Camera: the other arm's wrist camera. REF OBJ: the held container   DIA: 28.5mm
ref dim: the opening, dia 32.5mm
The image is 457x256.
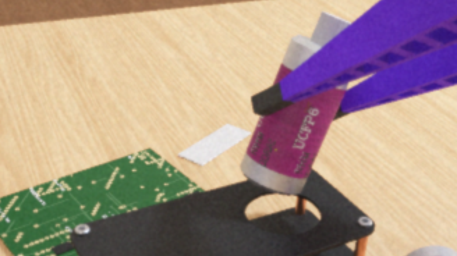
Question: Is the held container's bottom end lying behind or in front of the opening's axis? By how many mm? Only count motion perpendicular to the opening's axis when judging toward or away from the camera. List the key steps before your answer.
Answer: Bottom at (269, 182), opening at (283, 211)
Gap along the axis ≈ 10.1 mm
Pushed straight in, it lands at (267, 201)
Its miss has a component of 8.9 px away from the viewer
Scale that way ≈ 1.33 px/mm
Offset = 8.9 / 1.33 = 6.7 mm
Answer: Behind, 6.7 mm

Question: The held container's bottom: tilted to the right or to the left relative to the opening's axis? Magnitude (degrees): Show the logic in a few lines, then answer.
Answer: Bottom at (269, 182)
50 mm back along its center line: (315, 73)
If it were straight, that would be at (276, 74)
The difference has a component of 38.5 px to the right
At about 2.53 px/mm, that's 38.5 / 2.53 = 15.2 mm
Its top leans asin(15.2 / 50) = 18° that way, so its bottom points to the left
Answer: Left, 18°

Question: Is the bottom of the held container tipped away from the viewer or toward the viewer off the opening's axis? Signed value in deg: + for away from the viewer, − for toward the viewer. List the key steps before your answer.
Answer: If it were straight, the held container would be seen about 57° from end-on
It's seen about 73° from end-on
Its top leans 73 - 57 = 16° away from the viewer, so its bottom points toward the viewer
Answer: -16

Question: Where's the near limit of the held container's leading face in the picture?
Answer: (270, 191)

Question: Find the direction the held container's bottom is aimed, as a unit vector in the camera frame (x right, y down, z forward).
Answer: [-0.37, 0.88, 0.31]

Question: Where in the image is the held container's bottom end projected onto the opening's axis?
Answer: (284, 192)
